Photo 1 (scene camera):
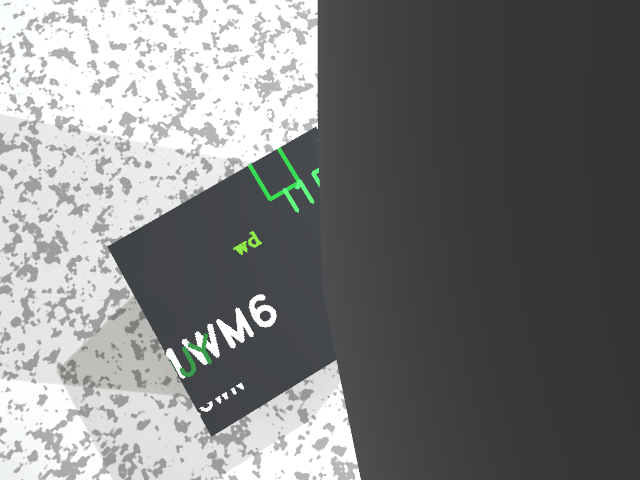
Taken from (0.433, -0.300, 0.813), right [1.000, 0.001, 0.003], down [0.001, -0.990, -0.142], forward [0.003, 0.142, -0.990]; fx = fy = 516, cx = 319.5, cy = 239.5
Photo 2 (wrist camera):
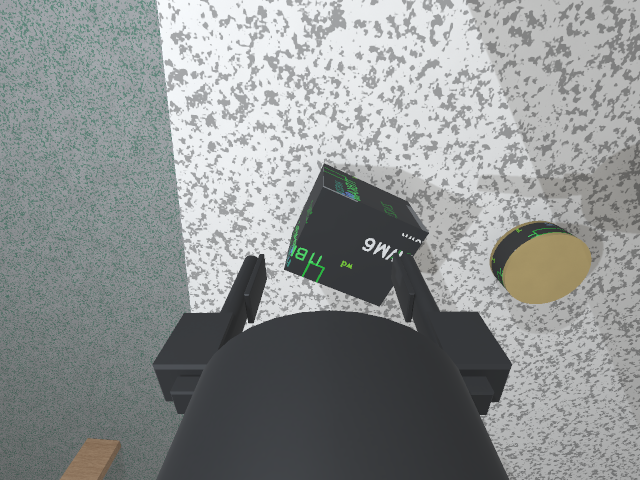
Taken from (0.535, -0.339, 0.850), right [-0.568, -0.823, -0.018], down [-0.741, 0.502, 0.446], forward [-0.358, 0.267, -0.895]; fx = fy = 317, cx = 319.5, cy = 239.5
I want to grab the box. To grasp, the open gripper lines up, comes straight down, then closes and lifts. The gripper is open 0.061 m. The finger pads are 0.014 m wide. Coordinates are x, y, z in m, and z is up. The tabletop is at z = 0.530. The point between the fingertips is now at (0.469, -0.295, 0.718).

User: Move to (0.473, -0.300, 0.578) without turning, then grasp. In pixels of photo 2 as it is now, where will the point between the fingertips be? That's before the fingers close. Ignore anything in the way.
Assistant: (330, 175)

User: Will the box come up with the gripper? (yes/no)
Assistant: no

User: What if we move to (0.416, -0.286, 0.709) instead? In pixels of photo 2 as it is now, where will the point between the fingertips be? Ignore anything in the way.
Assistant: (366, 328)

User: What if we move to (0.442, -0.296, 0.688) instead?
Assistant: (354, 271)

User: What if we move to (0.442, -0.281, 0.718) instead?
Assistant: (334, 314)

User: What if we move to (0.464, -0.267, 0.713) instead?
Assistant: (289, 292)

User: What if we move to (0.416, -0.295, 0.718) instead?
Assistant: (382, 334)

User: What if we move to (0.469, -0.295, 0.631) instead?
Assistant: (327, 203)

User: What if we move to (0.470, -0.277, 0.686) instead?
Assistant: (301, 249)

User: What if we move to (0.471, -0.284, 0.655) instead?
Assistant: (312, 222)
